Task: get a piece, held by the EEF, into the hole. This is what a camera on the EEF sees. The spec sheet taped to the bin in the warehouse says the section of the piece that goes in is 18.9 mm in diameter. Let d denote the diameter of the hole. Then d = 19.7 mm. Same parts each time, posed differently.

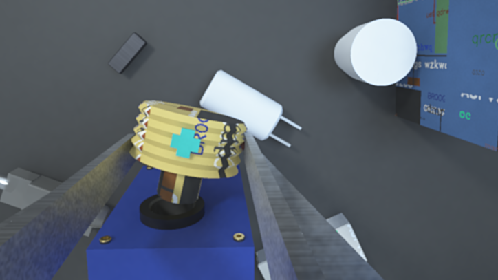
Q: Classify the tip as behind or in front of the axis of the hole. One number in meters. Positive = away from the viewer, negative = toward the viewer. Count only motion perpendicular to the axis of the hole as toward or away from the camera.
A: -0.0023
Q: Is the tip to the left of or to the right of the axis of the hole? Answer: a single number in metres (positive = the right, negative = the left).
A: 0.0022
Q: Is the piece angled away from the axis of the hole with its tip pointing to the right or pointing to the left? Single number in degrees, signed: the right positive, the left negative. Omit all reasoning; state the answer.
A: -14
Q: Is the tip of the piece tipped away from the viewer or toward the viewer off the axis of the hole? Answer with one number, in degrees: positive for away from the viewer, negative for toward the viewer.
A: -3
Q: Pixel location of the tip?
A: (177, 195)
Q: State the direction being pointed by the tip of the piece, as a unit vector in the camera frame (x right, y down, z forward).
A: [-0.21, 0.97, 0.06]
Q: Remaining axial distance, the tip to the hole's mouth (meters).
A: 0.0049 m

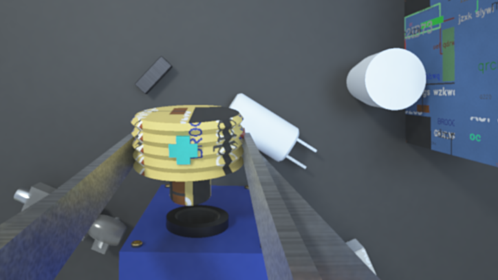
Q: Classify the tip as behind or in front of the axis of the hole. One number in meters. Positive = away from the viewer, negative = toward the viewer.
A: -0.0049
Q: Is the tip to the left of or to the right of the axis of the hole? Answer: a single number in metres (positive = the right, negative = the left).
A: -0.0035
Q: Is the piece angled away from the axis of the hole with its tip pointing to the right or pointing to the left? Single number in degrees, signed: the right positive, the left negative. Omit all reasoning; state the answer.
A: 2
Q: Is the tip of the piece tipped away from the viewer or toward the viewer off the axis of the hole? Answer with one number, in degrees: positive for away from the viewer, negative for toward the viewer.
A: 7
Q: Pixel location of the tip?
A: (190, 196)
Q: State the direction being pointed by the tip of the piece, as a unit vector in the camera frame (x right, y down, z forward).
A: [0.01, 0.99, 0.16]
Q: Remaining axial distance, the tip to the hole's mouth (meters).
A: 0.0104 m

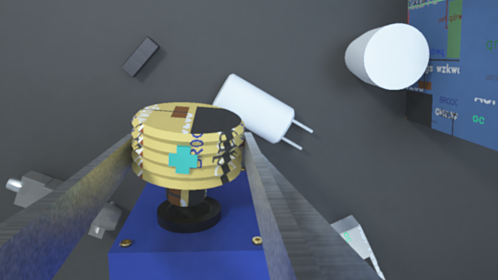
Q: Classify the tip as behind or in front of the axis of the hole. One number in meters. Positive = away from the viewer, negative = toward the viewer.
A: 0.0015
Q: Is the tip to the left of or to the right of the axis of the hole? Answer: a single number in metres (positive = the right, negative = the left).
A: -0.0015
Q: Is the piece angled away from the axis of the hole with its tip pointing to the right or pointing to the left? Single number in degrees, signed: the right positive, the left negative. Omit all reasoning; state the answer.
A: -4
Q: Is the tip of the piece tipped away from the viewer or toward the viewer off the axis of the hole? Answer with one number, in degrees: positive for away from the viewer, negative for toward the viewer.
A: 7
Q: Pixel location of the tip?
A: (185, 195)
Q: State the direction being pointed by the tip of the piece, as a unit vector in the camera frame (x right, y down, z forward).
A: [-0.08, 0.96, 0.26]
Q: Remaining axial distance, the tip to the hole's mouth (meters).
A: 0.0052 m
